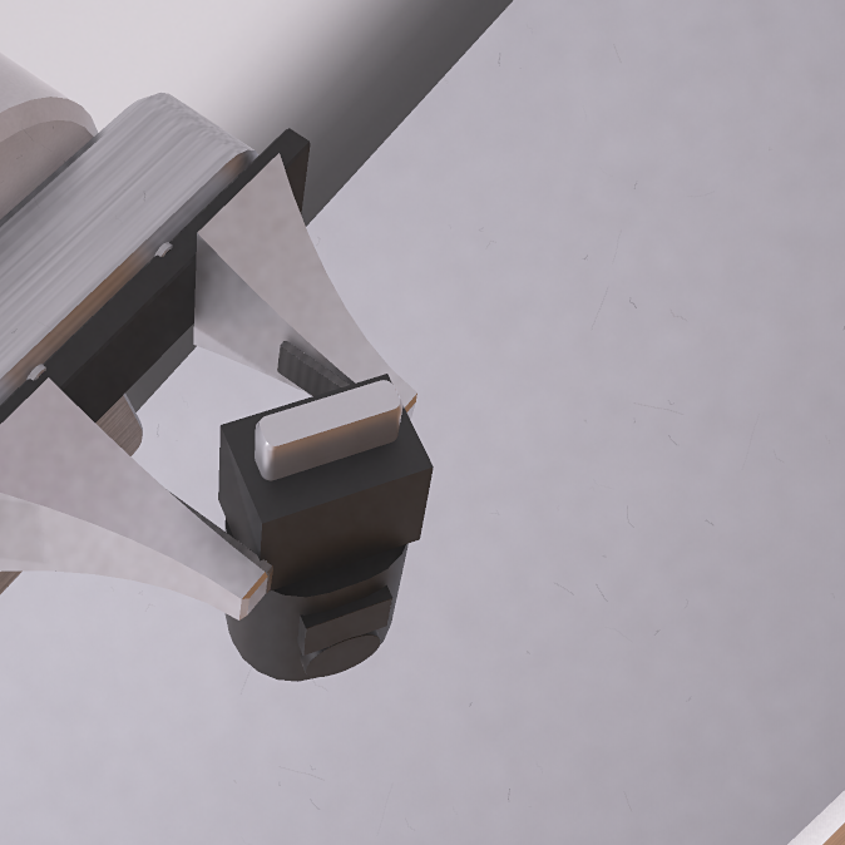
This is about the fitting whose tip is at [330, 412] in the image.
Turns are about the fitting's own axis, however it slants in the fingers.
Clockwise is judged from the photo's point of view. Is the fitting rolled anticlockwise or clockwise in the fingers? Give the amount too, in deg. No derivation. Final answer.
32 degrees clockwise
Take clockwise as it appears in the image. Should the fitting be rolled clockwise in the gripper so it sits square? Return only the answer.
No
